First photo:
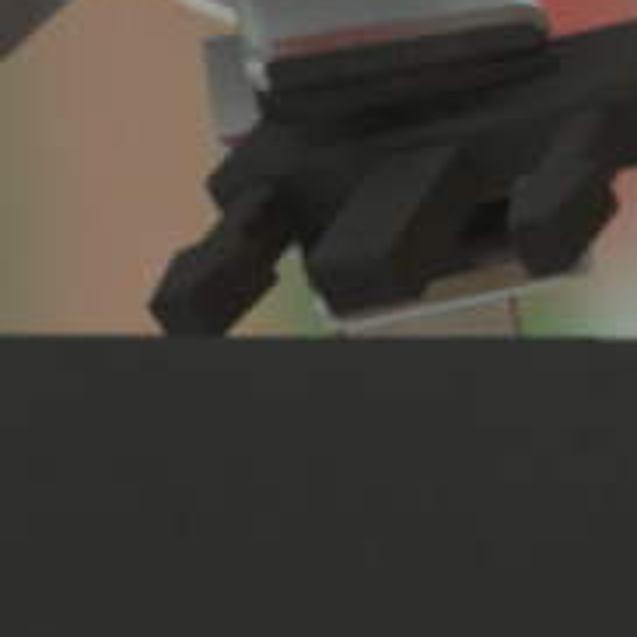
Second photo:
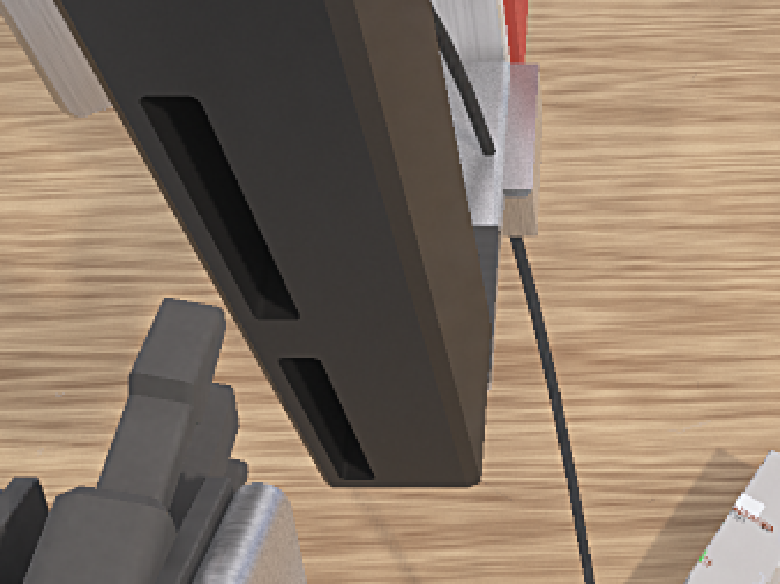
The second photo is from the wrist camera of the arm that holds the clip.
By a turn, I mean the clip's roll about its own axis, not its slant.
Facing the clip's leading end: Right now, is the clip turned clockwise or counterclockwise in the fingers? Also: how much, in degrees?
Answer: 13° counterclockwise
